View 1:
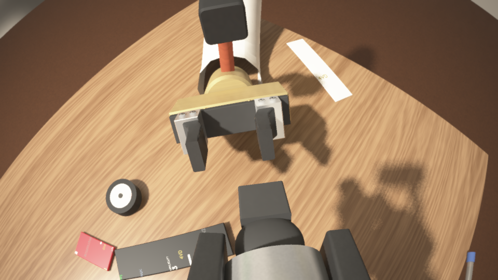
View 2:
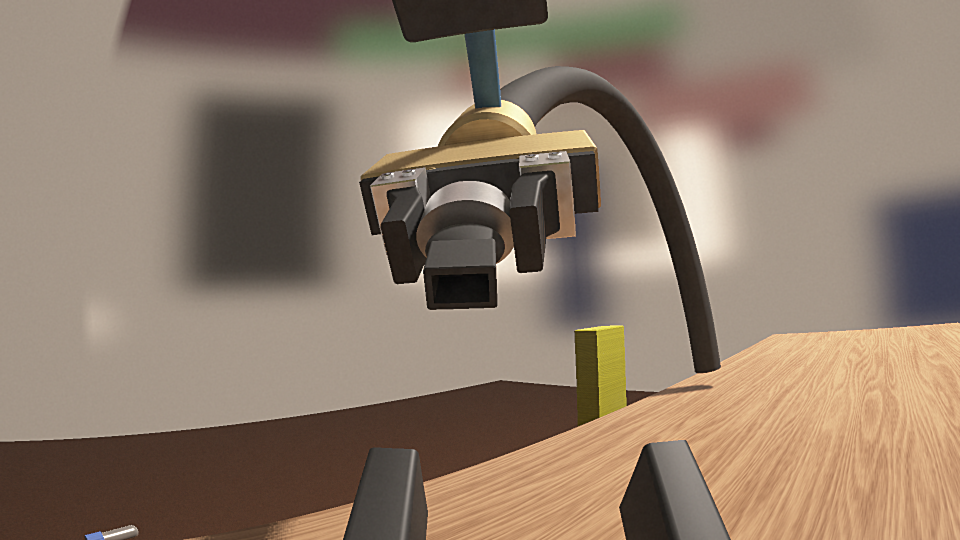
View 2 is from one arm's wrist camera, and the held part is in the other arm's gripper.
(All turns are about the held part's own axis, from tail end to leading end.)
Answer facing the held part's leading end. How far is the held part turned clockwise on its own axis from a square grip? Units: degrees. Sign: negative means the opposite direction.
6
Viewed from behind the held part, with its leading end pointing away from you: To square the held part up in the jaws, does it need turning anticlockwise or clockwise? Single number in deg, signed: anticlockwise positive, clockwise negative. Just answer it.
-6
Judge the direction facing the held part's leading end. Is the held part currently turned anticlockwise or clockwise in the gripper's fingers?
Clockwise
